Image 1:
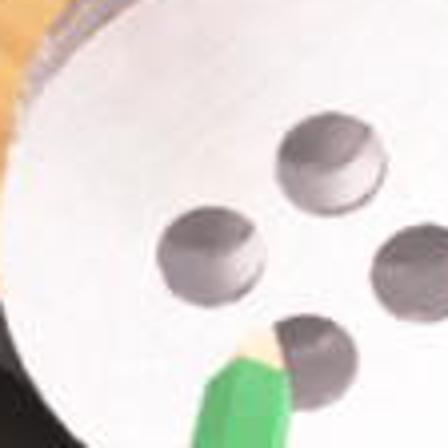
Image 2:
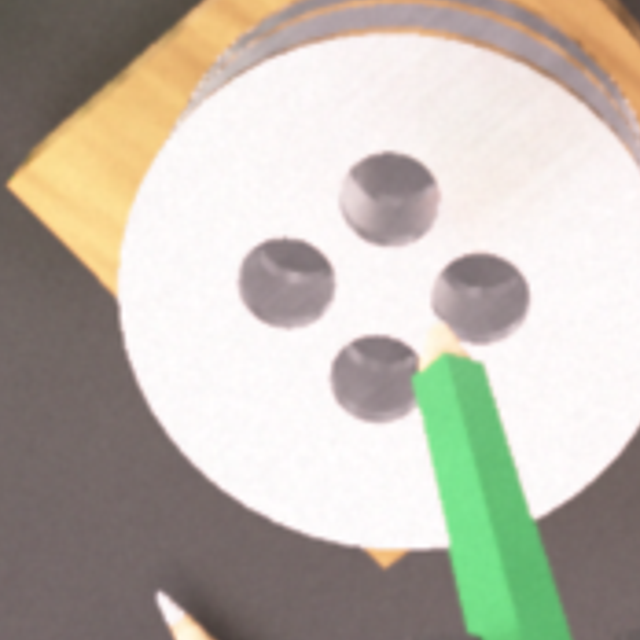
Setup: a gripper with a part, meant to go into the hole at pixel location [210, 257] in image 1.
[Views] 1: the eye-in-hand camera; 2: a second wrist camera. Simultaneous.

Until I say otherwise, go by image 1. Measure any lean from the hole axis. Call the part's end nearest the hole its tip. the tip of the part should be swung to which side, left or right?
left
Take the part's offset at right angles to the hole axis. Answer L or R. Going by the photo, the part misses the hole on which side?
R
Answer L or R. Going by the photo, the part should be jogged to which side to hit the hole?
L
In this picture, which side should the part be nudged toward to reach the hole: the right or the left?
It should be nudged toward the left.
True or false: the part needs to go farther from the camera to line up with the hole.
False
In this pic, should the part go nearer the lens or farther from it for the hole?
Nearer
